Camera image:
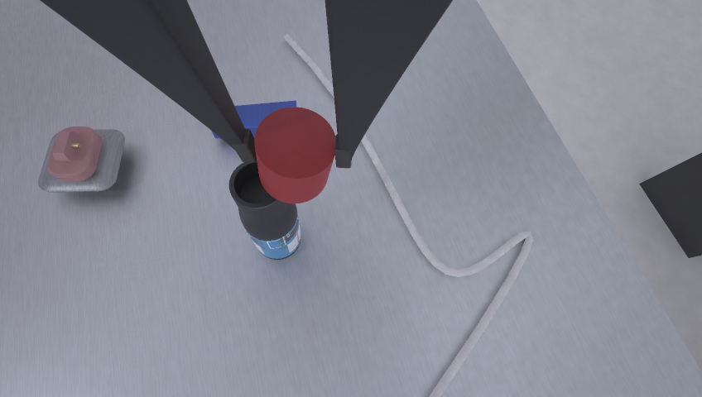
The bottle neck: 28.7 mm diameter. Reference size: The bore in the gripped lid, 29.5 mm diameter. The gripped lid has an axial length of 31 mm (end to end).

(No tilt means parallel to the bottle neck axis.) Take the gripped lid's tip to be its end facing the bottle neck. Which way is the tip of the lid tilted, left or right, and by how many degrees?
Left, 5 degrees

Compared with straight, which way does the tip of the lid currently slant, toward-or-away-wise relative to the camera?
Away from the camera

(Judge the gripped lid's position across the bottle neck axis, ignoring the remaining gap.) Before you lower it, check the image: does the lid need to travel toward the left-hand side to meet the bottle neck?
Yes

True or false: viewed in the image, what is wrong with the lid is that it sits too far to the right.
True

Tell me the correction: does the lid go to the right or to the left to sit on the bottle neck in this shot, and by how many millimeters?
To the left, 19 millimeters
